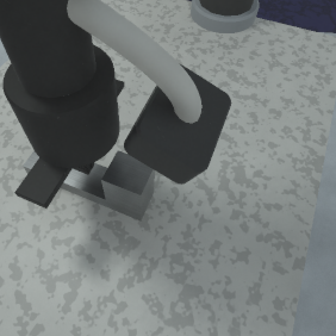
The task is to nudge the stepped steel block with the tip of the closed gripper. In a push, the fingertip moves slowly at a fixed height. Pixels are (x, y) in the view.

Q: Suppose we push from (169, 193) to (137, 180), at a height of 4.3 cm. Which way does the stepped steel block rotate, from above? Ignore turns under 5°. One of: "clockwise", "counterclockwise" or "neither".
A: neither
